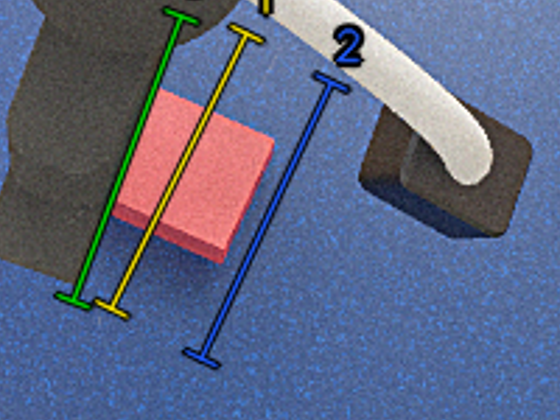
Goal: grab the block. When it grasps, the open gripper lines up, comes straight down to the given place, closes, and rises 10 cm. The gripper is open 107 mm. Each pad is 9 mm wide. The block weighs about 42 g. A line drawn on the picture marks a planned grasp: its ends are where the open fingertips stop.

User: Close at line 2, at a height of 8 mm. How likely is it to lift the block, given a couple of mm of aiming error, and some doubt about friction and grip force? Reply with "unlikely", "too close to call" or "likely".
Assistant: unlikely
